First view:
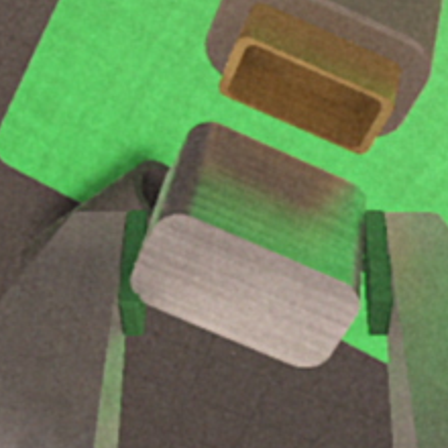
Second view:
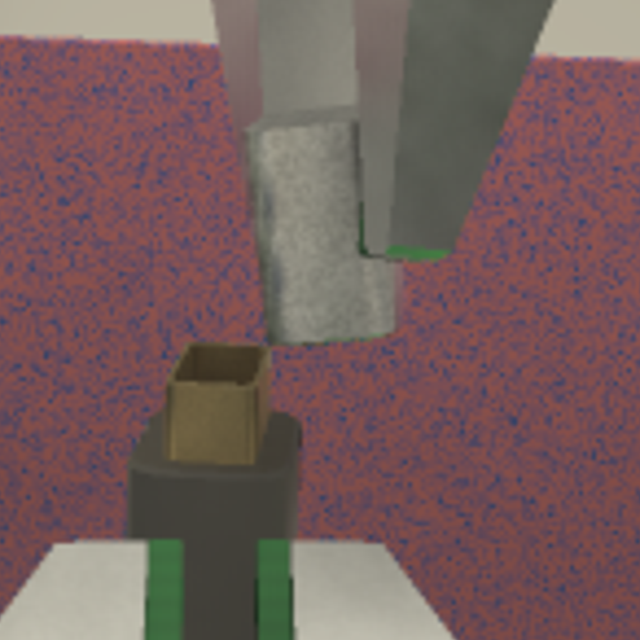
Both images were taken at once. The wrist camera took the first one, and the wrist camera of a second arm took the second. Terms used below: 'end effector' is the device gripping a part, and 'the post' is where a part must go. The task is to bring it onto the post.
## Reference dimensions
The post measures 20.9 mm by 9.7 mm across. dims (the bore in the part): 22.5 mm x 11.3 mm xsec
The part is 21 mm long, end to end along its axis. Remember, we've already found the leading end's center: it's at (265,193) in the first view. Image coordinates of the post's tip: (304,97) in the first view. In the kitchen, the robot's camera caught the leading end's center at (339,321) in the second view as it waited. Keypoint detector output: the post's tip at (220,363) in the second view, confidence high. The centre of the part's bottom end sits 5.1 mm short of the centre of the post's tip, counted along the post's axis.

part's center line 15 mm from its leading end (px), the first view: (251,260)
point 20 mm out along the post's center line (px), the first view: (273,199)
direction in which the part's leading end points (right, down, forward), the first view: [0.12, -0.57, 0.81]
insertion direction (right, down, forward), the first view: [0.20, -0.67, 0.72]
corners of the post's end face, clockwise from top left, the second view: (186,340), (272,345), (257,388), (163,383)
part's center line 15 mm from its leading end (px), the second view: (325,179)
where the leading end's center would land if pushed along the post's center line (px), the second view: (336,368)
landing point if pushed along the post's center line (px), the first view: (273,168)
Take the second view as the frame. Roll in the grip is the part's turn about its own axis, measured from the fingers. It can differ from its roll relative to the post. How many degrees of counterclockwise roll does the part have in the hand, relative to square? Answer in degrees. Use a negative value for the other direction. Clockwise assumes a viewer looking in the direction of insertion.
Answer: -24
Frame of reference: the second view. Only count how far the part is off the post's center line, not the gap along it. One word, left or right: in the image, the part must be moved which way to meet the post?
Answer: left
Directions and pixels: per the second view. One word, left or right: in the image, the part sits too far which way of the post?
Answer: right
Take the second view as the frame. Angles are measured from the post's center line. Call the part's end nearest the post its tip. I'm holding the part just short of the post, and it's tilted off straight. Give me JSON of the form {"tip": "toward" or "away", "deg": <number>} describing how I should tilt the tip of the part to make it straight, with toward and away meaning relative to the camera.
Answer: {"tip": "away", "deg": 2}
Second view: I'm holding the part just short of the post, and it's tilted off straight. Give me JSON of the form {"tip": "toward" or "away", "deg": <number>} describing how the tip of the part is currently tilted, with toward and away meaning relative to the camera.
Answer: {"tip": "toward", "deg": 2}
